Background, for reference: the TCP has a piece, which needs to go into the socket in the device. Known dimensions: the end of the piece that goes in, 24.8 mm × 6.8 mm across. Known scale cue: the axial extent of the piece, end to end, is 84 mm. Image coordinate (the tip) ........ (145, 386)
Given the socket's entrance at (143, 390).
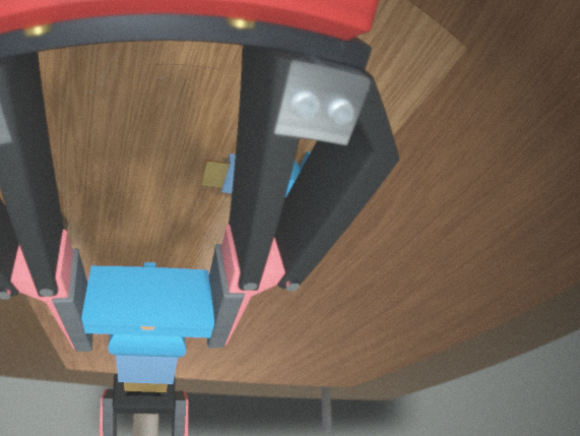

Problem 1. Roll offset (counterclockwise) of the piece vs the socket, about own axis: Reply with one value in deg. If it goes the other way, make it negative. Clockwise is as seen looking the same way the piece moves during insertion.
-1

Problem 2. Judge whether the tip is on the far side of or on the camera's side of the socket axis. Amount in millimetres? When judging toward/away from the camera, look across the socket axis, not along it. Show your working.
Tip at (145, 386), socket at (143, 390)
Gap along the axis ≈ 28.9 mm
Pushed straight in, it lands at (146, 400)
Its miss has a component of 10.0 px towards the camera
Scale that way ≈ 1.4 px/mm
Offset = 10.0 / 1.4 = 7.1 mm
So: Camera's side, 7.1 mm

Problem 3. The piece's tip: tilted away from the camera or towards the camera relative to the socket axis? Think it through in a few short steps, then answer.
If it were straight, the piece would be seen about 19° from end-on
It's seen about 26° from end-on
Its rear end leans 26 - 19 = 7° away from the camera, so its tip points towards the camera
So: Towards

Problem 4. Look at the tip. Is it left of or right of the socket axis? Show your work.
Tip at (145, 386), socket at (143, 390)
Gap along the axis ≈ 28.9 mm
Pushed straight in, it lands at (146, 400)
Its miss has a component of 2.3 px right
Scale that way ≈ 1.47 px/mm
Offset = 2.3 / 1.47 = 1.6 mm
So: Right

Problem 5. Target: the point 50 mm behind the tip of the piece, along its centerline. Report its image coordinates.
(147, 339)

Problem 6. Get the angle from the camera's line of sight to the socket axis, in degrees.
18°

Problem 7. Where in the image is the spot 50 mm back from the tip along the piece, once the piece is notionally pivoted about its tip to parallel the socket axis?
(143, 352)

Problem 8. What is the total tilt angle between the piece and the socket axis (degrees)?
8°
